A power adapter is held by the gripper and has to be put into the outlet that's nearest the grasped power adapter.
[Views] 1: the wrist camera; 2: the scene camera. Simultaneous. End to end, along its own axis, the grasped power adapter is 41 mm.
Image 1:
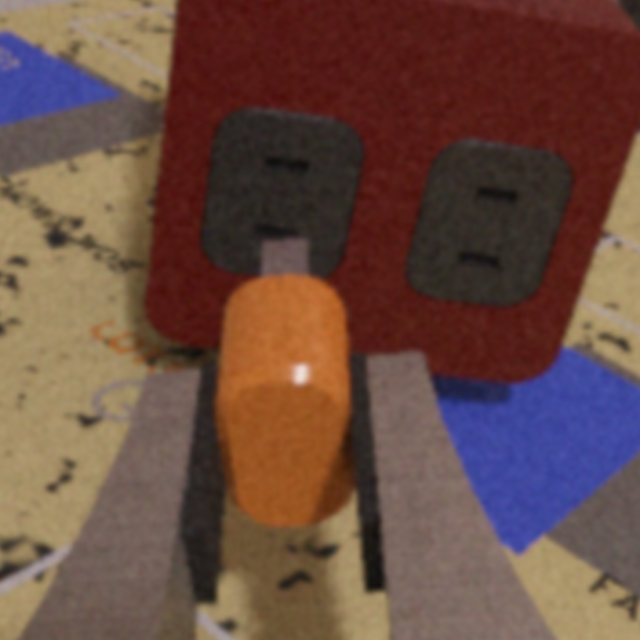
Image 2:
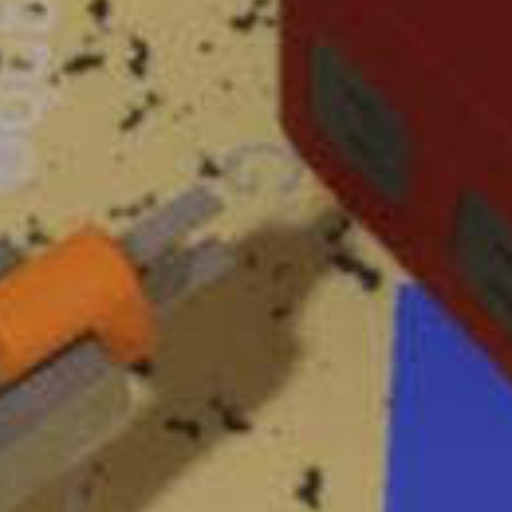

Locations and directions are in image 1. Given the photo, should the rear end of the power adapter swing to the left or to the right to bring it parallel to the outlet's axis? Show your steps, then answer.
Tip at (289, 281)
30 mm back along its center line: (288, 401)
If it were straight, that would be at (295, 405)
The difference has a component of 6.9 px to the left
At about 7.91 px/mm, that's 6.9 / 7.91 = 0.9 mm
Its rear end leans asin(0.9 / 30) = 2° that way, so its tip points to the right
Answer: Right
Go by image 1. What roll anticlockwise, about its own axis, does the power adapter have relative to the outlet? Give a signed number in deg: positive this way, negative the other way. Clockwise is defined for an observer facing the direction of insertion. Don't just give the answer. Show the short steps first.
Across its tip, its midline runs from (268, 283) to (310, 280)
Matched to the outlet, that would run from (268, 278) to (310, 284)
So it's rolled about 15° anticlockwise
Answer: 15
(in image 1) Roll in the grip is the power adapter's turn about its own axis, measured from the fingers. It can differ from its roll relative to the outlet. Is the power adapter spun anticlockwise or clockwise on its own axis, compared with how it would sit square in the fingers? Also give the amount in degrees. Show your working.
Across its tip, its midline runs from (268, 283) to (310, 280)
Square in the fingers, that would run from (268, 283) to (310, 280)
So it's rolled about 0°
Answer: 0 degrees
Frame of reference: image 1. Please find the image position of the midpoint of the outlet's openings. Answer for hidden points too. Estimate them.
(280, 199)
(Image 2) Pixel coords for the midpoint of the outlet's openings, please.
(358, 123)
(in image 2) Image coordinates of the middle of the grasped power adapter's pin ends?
(220, 221)
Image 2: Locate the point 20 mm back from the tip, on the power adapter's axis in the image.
(116, 289)
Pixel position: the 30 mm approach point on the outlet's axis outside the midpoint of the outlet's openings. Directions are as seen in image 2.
(212, 227)
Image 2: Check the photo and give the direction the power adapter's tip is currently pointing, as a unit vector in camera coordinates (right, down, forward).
[0.80, -0.52, 0.30]
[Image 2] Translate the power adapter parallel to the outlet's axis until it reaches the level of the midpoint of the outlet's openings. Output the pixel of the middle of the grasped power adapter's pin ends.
(360, 121)
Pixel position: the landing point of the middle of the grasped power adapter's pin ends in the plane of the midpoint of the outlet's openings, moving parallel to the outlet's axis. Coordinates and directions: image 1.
(285, 191)
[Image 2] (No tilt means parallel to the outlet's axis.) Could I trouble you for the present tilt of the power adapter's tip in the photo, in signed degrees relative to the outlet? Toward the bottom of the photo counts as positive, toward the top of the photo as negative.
+2°
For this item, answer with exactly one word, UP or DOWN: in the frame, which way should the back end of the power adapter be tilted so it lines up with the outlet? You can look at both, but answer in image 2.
DOWN
